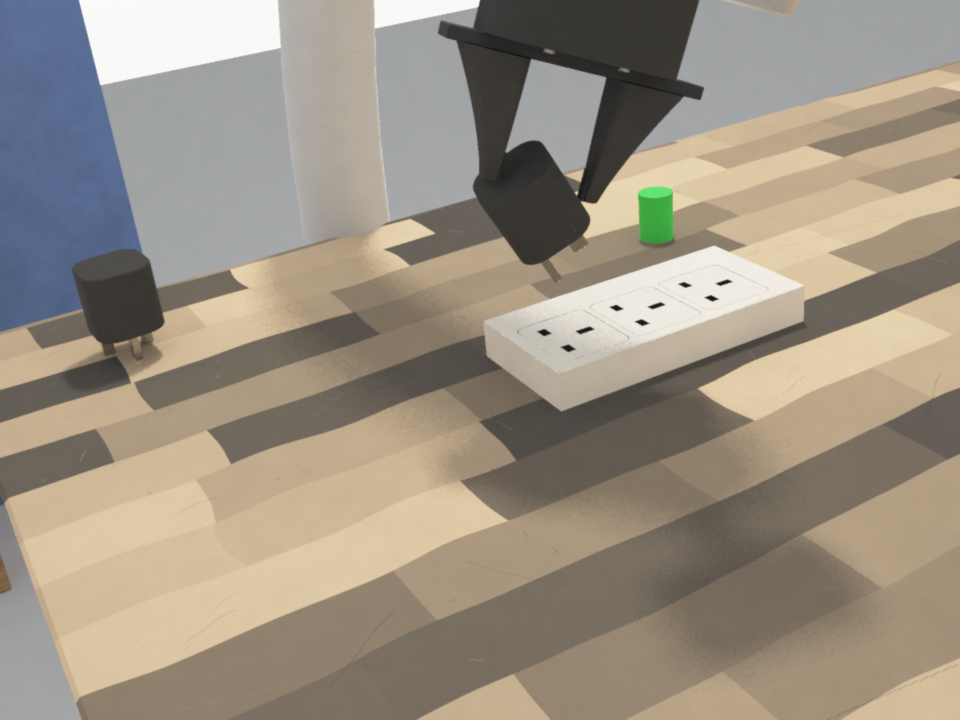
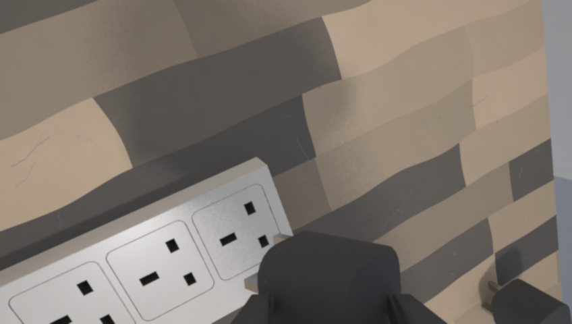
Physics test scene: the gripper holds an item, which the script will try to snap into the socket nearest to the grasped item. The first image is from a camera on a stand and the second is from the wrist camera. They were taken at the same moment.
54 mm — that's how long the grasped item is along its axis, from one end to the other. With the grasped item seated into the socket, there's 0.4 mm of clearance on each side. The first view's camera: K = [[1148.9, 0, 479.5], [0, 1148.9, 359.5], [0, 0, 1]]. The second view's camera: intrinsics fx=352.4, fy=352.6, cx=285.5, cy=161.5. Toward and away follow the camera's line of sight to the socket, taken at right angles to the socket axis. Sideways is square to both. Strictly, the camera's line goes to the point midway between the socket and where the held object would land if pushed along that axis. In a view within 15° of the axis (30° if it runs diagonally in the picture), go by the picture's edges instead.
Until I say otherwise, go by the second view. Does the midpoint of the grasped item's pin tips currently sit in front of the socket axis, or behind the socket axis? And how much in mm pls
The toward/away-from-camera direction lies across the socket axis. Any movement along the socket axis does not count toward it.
in front, 0.2 mm
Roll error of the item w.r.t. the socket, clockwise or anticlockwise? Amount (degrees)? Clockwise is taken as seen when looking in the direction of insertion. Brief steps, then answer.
Across its tip, its midline runs from (259, 241) to (266, 302)
Matched to the socket, that would run from (252, 246) to (273, 296)
So it's rolled about 18° clockwise
Answer: clockwise, 18°
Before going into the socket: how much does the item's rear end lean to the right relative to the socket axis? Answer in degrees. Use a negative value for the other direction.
29
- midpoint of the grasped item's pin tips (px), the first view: (567, 256)
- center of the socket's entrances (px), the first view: (572, 334)
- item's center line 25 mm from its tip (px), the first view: (542, 219)
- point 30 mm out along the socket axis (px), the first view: (568, 278)
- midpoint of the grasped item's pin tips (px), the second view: (263, 272)
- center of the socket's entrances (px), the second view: (241, 233)
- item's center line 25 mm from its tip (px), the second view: (308, 287)
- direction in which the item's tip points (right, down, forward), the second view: [-0.74, -0.02, 0.67]
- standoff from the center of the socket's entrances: 41.8 mm
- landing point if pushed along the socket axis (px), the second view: (240, 233)
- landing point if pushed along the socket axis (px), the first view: (573, 334)
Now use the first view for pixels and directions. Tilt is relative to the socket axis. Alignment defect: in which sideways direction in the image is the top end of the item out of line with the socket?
Left
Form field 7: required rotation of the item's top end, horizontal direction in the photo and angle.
Right, 25°
